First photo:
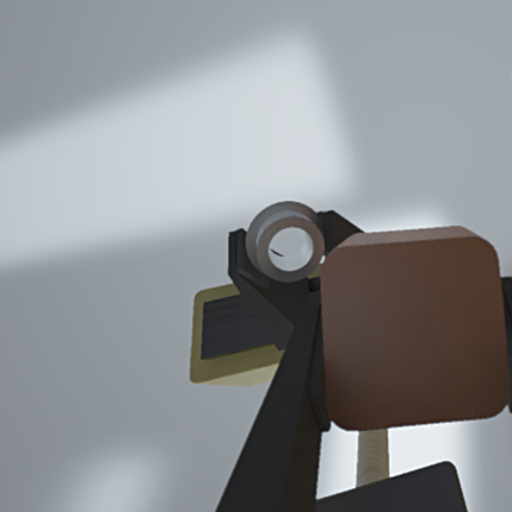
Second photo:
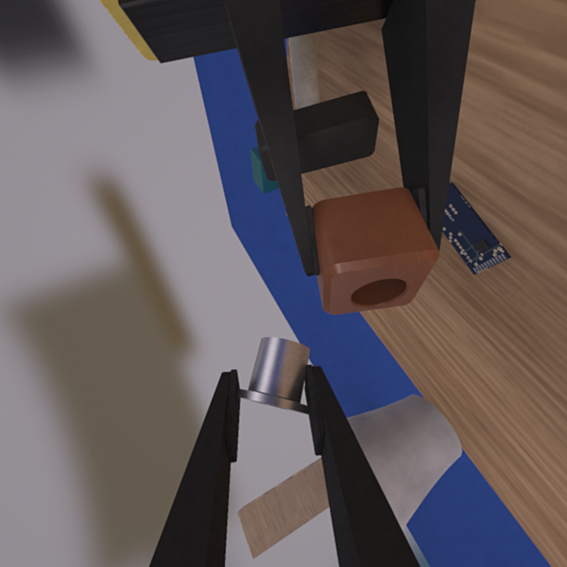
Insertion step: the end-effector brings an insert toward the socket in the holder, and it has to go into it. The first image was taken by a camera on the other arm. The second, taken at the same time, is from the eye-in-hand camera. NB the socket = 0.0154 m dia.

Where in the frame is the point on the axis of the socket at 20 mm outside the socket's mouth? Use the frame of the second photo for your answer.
(400, 364)
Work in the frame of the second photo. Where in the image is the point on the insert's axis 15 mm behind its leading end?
(273, 397)
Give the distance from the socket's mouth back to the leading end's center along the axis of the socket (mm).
8 mm
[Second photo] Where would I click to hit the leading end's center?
(285, 345)
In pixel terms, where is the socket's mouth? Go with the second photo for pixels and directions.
(378, 294)
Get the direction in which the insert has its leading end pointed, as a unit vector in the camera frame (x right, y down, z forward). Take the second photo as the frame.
[0.22, -0.89, 0.40]
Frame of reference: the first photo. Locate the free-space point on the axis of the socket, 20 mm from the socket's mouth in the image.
(415, 267)
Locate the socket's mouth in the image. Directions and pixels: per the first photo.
(417, 284)
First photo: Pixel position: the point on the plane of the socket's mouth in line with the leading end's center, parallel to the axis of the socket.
(280, 254)
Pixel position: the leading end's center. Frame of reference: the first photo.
(291, 249)
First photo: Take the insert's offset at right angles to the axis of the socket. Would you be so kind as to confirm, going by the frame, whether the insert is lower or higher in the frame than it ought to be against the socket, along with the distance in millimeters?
Higher, 7 mm
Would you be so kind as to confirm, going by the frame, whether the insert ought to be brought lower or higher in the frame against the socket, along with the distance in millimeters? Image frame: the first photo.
Lower, 7 mm
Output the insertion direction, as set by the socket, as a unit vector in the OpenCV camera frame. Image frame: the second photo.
[-0.09, -0.86, 0.51]
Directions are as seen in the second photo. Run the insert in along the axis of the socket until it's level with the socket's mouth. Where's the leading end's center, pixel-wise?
(282, 319)
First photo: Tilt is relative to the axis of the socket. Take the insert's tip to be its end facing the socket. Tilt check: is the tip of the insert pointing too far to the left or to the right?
right
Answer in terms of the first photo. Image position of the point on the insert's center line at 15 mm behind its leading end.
(287, 239)
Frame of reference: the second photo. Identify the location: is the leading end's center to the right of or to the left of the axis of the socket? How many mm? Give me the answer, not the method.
Left, 30 mm
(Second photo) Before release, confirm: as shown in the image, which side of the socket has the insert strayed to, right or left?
Left
